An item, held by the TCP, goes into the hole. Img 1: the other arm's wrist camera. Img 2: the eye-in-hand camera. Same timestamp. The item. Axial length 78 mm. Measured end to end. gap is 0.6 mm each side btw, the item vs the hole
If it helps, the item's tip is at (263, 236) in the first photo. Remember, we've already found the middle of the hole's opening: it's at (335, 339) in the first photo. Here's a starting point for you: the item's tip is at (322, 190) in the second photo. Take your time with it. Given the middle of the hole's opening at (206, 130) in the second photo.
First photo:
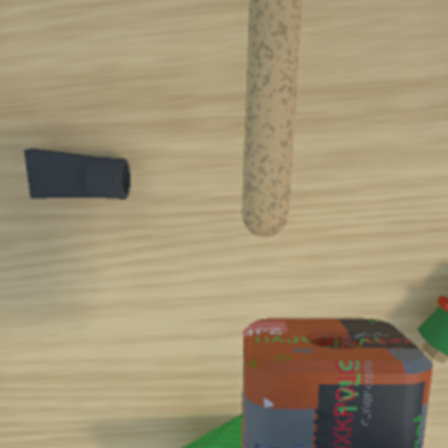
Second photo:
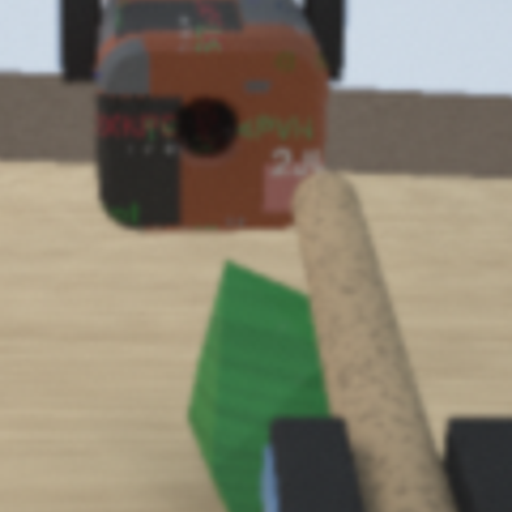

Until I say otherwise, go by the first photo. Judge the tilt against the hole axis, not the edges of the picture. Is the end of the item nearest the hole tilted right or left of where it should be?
left
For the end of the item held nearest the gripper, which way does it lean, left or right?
right
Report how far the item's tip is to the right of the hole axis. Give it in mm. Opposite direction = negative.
-13.4
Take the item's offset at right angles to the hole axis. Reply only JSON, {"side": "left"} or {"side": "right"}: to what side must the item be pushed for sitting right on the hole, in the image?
{"side": "right"}
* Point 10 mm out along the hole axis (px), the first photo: (339, 285)
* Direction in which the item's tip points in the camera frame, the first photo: [-0.04, 0.96, 0.27]
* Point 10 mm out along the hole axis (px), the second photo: (210, 159)
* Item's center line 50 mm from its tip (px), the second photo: (386, 447)
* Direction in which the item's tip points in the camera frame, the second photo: [-0.02, -0.35, 0.94]
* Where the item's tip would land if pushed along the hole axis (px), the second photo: (303, 134)
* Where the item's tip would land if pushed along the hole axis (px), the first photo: (262, 338)
